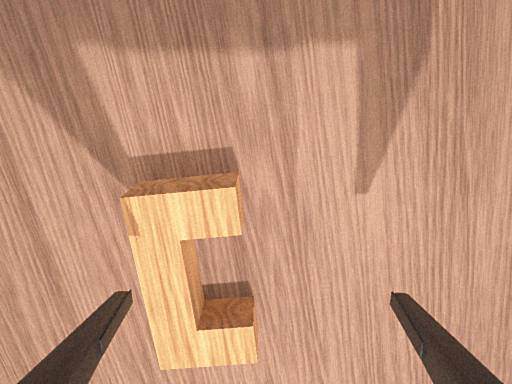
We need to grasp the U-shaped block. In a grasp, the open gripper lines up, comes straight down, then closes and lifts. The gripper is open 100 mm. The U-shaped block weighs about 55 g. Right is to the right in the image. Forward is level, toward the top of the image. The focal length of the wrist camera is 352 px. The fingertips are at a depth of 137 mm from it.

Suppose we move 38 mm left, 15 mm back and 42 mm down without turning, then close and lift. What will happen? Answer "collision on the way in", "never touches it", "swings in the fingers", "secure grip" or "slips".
secure grip

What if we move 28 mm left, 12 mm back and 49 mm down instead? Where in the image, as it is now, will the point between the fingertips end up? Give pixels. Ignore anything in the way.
(207, 260)

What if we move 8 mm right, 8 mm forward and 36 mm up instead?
(289, 348)
